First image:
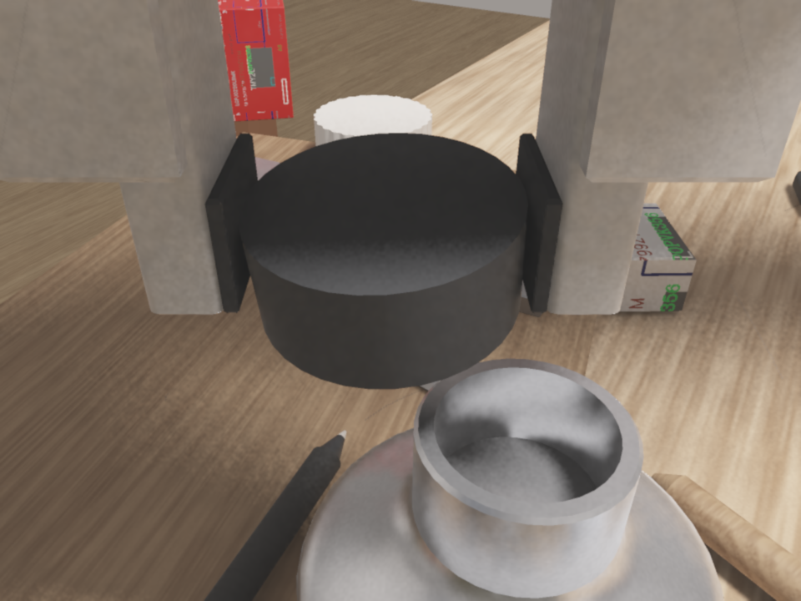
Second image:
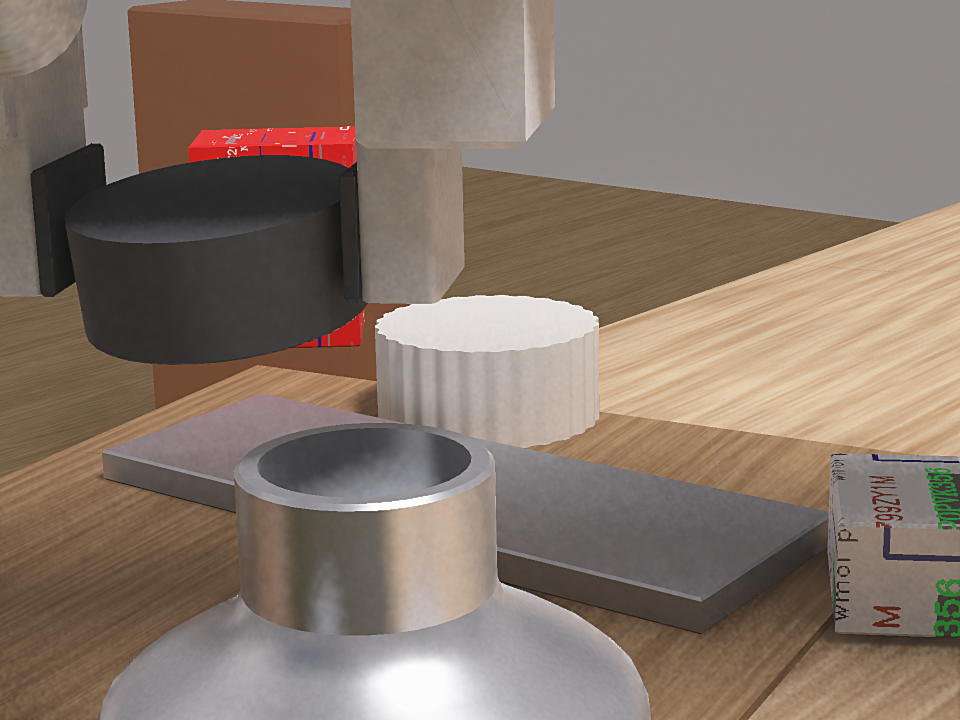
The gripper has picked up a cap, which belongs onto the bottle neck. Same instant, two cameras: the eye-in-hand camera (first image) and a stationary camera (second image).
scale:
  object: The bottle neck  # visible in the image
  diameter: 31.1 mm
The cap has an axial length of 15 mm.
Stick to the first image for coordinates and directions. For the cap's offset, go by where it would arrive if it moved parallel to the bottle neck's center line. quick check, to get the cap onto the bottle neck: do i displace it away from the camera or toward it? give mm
toward the camera, 8 mm
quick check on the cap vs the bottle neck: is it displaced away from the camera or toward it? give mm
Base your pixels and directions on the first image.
away from the camera, 8 mm
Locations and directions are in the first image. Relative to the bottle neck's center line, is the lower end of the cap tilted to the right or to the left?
right
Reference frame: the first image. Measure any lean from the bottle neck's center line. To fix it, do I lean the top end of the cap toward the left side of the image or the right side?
Right side
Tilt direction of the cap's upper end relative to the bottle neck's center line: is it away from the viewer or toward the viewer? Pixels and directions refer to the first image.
toward
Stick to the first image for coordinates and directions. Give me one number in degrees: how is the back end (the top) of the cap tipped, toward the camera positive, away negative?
+7°
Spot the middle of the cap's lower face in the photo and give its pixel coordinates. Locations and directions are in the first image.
(390,293)
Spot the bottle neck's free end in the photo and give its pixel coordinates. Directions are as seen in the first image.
(526,428)
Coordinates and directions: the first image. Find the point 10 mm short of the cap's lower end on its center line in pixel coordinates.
(385,234)
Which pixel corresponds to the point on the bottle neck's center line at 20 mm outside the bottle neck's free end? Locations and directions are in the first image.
(544,309)
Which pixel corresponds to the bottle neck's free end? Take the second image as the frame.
(364,460)
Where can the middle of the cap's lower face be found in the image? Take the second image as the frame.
(229,311)
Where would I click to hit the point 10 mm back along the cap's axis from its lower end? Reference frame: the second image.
(217,234)
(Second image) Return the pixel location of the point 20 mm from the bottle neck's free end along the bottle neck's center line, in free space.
(357,297)
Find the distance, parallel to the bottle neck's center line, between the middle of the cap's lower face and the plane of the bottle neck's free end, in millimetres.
15 mm
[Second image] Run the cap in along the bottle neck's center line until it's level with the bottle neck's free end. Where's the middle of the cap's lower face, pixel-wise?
(236,430)
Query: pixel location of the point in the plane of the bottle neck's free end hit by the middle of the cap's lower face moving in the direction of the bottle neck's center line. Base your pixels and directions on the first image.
(390,378)
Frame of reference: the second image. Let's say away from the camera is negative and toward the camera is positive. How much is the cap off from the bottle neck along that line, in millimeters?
-15 mm
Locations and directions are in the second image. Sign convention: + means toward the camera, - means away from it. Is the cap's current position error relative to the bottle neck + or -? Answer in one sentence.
The error is -.
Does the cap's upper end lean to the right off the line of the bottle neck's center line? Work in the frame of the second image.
no
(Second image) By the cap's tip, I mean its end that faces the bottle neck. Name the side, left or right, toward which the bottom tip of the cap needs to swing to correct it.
left
